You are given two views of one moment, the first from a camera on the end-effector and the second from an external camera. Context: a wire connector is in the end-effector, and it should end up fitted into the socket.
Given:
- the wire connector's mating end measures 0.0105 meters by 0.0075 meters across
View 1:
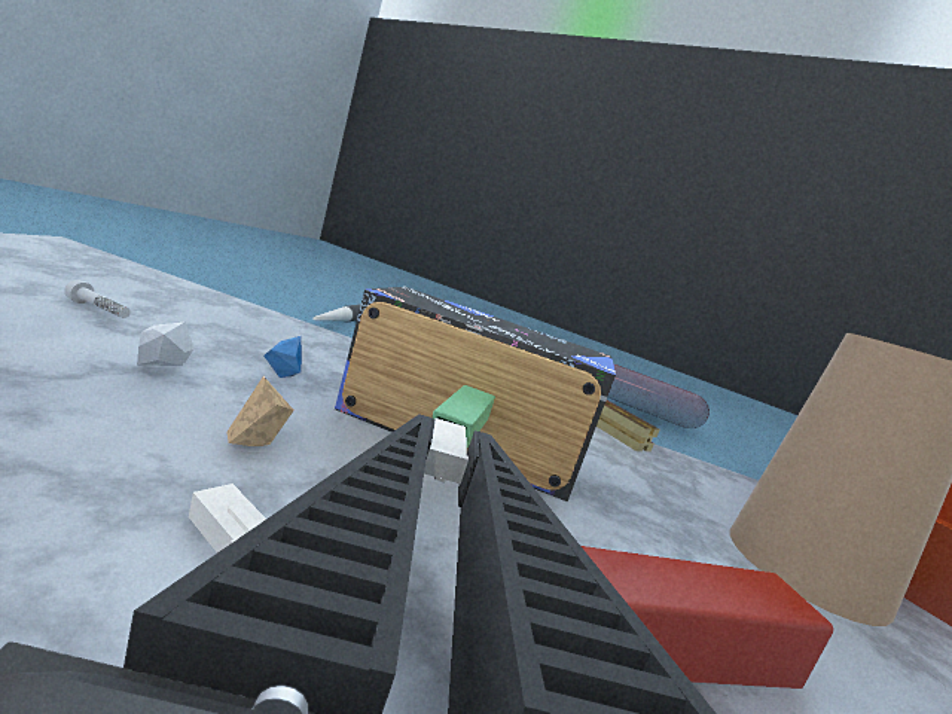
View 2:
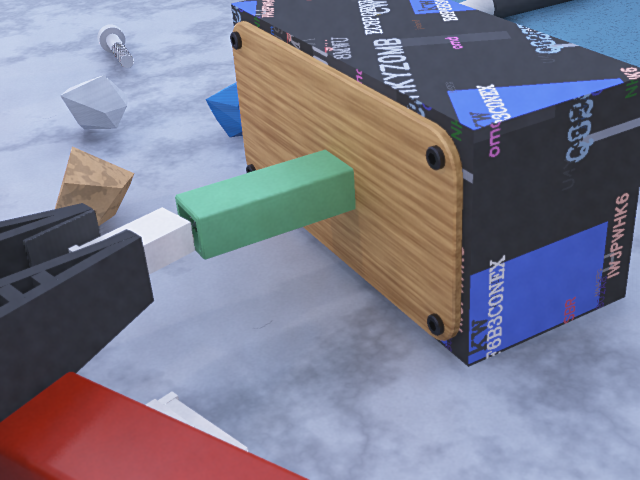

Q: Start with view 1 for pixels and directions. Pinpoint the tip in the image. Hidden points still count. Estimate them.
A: (447, 432)
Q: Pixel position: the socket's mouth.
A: (448, 431)
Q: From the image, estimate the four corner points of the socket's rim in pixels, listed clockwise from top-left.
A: (437, 415), (466, 427), (460, 448), (430, 436)
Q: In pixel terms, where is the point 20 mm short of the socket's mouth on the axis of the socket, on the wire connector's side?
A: (429, 452)
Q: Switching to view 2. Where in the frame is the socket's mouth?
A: (188, 227)
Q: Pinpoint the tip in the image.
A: (179, 228)
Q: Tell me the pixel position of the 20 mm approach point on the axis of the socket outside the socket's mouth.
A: (104, 254)
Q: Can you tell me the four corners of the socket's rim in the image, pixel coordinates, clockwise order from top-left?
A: (177, 203), (195, 221), (200, 252), (182, 232)
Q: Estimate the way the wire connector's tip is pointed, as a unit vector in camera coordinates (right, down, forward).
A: [0.71, -0.41, 0.58]
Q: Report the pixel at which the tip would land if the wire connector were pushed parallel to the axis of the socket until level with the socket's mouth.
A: (188, 225)
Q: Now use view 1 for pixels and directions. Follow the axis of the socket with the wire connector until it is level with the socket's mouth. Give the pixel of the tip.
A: (449, 430)
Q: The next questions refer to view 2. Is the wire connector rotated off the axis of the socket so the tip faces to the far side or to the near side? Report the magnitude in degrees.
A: 13° to the far side
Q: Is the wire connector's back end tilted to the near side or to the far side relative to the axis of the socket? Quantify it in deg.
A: 13° to the near side
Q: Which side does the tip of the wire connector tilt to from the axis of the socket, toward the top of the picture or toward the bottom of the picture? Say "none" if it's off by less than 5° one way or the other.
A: Up
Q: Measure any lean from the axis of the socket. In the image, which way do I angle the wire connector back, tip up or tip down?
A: Tip down
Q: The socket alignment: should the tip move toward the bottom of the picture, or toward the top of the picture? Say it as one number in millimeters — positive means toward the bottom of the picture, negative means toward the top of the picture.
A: 0.4
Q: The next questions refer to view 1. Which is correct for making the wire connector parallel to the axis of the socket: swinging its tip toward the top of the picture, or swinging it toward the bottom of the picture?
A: Down
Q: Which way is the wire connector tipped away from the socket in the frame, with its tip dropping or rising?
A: rising
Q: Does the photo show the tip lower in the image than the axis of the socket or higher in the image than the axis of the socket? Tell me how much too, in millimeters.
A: 0.5 mm higher
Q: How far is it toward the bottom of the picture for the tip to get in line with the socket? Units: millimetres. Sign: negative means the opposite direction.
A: 0.5
